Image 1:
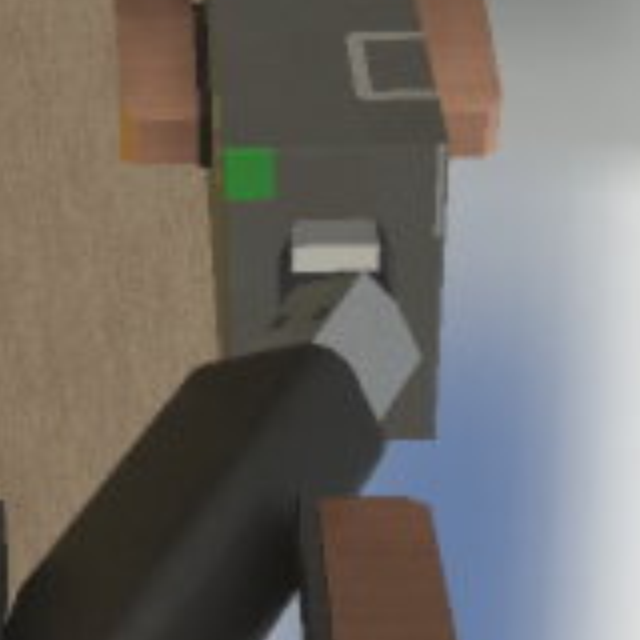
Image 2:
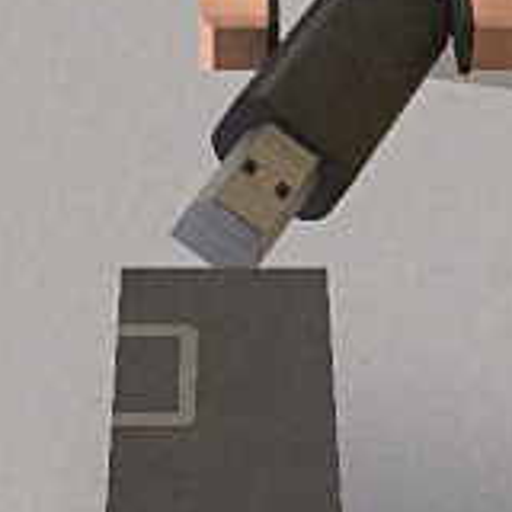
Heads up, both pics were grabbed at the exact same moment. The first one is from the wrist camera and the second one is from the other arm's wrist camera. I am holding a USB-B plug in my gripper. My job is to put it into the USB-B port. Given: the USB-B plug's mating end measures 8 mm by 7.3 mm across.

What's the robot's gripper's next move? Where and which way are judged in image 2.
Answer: Swing the USB-B plug's tail end 26° left, pivoting on its leading end. Roll it 27° clockwise, as seen from its tail end. Move the USB-B plug 2.8 mm to the far side. Then push it straight in.
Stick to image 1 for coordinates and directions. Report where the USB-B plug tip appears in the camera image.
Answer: (352, 321)
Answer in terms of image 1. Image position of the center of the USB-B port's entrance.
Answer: (336, 264)
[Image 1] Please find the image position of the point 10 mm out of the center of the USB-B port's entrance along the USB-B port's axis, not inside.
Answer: (348, 341)
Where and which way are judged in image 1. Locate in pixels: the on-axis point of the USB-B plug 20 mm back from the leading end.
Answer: (238, 479)
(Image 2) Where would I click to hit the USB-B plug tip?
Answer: (220, 240)
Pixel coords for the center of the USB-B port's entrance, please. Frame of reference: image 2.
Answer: (221, 355)
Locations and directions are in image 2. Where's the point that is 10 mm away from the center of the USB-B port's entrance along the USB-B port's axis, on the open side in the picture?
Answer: (221, 276)
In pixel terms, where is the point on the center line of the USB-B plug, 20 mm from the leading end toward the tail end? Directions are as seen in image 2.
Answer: (314, 114)
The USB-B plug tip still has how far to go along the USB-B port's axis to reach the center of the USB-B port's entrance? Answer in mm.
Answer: 11.6 mm
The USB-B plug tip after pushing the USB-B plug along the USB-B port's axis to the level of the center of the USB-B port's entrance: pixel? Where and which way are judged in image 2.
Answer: (220, 330)
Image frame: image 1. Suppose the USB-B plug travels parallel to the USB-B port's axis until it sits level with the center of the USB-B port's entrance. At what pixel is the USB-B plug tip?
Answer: (338, 232)
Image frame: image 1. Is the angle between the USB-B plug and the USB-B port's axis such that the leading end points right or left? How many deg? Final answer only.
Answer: 26° right
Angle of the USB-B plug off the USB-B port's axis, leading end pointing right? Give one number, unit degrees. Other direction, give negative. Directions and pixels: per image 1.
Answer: 26
